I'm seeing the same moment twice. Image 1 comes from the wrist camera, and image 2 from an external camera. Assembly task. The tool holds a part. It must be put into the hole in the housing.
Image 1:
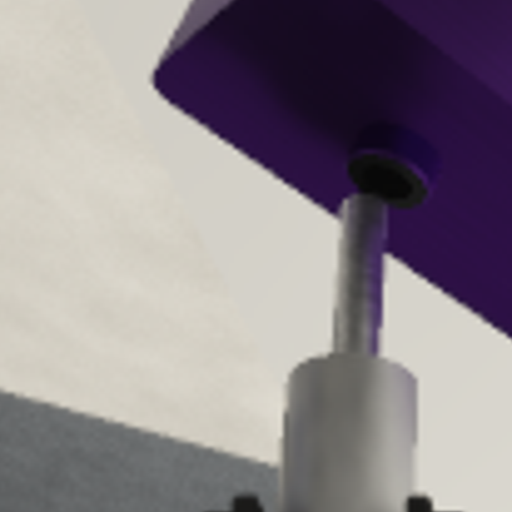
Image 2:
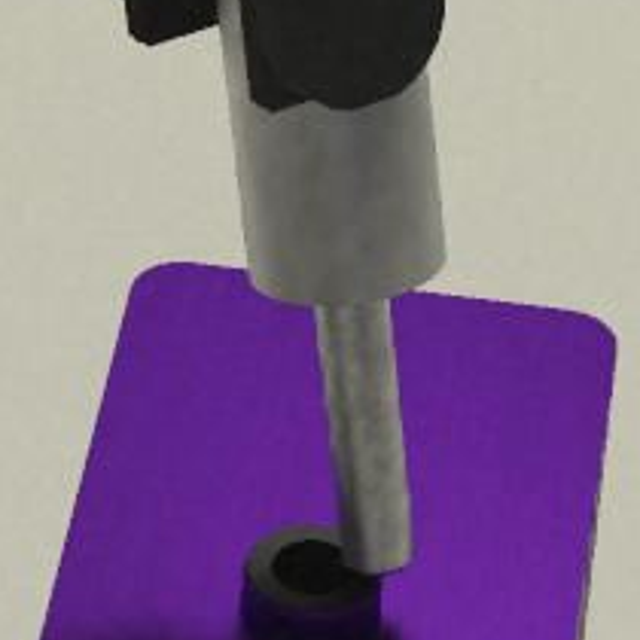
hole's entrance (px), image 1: (387, 181)
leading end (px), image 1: (365, 201)
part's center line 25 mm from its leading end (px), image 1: (348, 463)
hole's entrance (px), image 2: (313, 567)
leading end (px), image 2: (379, 565)
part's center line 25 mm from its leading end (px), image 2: (334, 142)
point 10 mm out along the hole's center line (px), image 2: (322, 427)
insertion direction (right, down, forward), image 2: [-0.06, 0.75, 0.66]
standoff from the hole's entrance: 0.6 mm
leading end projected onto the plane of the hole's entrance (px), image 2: (379, 572)
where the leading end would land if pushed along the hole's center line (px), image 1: (367, 196)
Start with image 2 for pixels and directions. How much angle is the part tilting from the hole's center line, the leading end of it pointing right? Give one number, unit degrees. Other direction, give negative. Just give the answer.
9
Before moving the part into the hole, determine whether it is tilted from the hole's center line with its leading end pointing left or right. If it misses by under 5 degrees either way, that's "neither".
right
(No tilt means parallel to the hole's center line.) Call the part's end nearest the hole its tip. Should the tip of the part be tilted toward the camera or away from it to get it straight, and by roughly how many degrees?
Away from the camera, 14°
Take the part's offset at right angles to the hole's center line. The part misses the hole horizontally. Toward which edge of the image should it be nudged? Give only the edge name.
left
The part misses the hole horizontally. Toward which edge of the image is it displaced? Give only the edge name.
right
